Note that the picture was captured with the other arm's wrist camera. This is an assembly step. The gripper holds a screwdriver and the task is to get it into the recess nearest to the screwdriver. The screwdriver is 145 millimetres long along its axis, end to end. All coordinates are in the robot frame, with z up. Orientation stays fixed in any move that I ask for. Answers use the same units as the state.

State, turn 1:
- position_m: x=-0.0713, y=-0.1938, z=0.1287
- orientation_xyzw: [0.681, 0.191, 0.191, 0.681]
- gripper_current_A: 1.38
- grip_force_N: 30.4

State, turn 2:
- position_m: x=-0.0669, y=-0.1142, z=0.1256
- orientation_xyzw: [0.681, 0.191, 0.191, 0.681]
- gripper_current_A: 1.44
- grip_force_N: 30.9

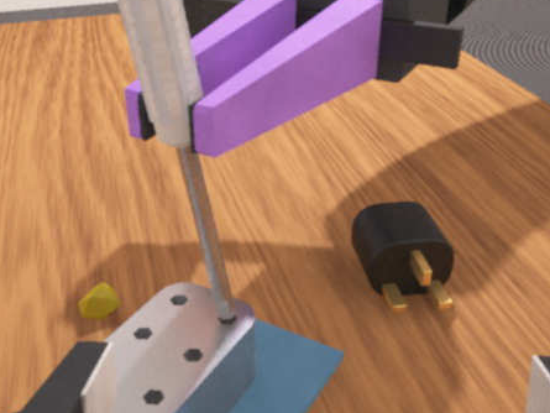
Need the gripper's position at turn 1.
x=-0.0713, y=-0.1938, z=0.1287

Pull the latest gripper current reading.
1.44 A

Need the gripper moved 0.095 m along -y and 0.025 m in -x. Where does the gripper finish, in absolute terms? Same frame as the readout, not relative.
x=-0.0919, y=-0.2092, z=0.1256

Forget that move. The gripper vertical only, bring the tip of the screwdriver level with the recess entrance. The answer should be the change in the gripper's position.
x=0.0000, y=0.0000, z=-0.0021
